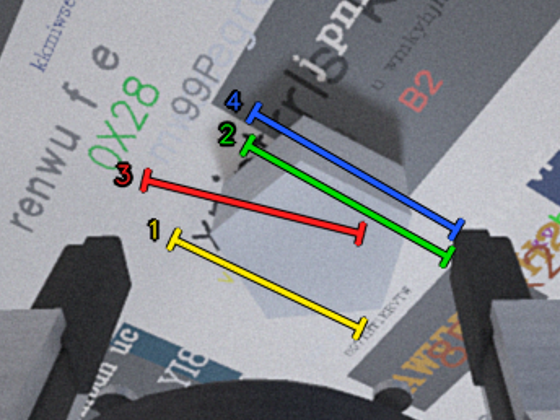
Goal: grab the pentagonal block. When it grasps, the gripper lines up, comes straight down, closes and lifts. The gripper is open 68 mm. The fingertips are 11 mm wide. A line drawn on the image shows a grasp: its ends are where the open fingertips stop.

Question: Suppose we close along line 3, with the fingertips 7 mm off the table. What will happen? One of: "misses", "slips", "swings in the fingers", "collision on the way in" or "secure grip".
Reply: collision on the way in
